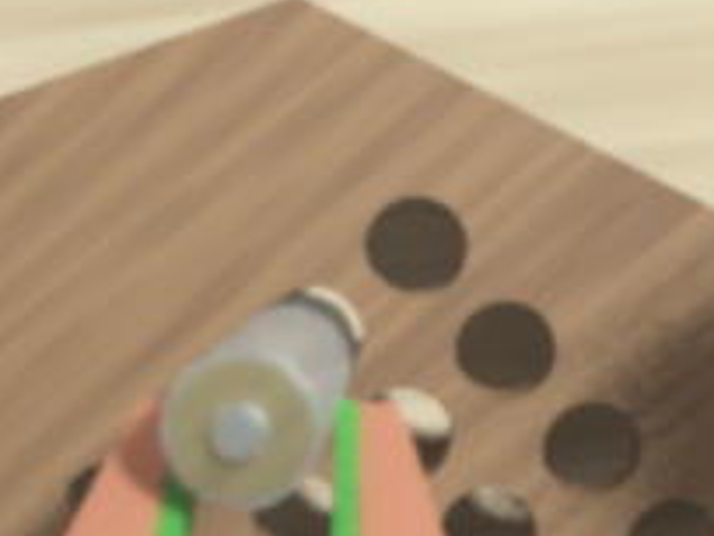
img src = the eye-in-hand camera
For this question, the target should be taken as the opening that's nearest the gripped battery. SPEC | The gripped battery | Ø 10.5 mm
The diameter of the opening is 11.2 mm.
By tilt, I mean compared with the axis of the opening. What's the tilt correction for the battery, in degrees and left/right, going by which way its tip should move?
3.0° left
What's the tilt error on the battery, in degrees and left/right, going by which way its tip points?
3.0° right
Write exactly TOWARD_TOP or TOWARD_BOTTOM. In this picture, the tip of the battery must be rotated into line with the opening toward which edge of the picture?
TOWARD_TOP
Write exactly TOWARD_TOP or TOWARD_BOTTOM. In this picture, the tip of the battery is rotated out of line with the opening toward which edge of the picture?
TOWARD_BOTTOM
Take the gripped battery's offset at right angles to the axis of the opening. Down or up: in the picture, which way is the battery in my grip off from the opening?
up
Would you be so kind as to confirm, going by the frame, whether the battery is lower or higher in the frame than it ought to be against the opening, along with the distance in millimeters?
Higher, 3 mm
